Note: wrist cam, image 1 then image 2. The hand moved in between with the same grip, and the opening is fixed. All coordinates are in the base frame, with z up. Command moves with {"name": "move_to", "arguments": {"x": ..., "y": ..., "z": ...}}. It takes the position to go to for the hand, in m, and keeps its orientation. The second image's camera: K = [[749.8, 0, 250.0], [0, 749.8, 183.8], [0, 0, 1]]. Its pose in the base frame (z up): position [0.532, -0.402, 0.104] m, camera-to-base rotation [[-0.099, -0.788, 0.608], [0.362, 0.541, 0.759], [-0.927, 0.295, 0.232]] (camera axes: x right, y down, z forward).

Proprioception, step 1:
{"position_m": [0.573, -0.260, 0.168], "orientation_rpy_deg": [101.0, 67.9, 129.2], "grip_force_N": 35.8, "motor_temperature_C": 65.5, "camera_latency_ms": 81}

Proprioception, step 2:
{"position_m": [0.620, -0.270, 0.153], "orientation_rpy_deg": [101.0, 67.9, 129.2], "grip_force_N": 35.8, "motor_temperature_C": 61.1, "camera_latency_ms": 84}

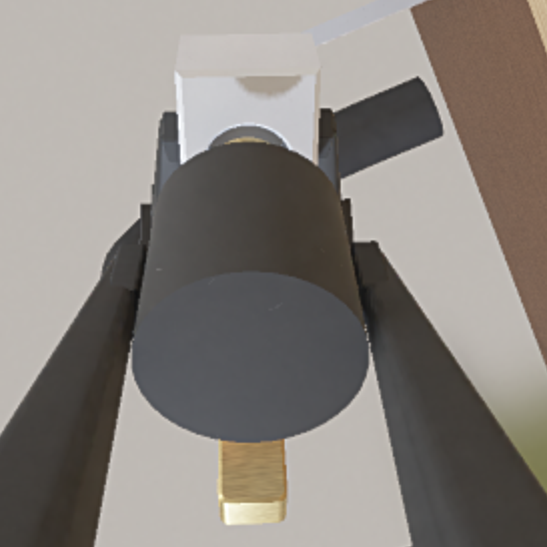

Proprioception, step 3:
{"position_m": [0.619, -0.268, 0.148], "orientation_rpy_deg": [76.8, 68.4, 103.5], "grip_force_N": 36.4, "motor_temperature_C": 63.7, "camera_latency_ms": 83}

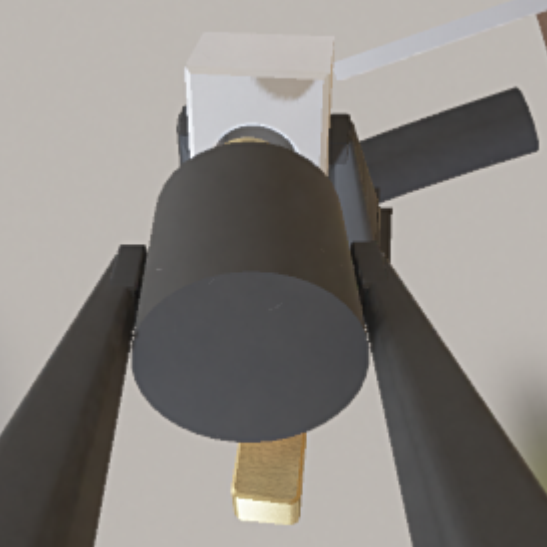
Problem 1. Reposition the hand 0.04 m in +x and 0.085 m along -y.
{"name": "move_to", "arguments": {"x": 0.659, "y": -0.353, "z": 0.148}}

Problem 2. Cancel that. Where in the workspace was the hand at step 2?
[0.620, -0.270, 0.153]

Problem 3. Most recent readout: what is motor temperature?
63.7 C

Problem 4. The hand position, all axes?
[0.619, -0.268, 0.148]
